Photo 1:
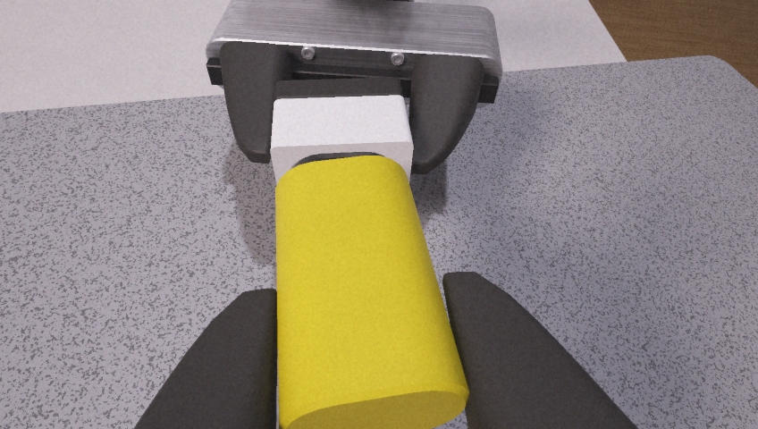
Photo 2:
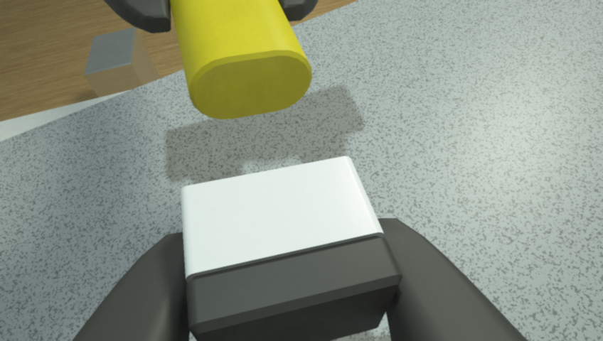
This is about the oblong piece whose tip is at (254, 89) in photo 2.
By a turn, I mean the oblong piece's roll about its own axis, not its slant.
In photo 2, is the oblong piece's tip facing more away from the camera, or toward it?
Toward
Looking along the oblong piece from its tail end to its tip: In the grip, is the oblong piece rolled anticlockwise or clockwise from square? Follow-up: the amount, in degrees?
Anticlockwise, 0.1 degrees
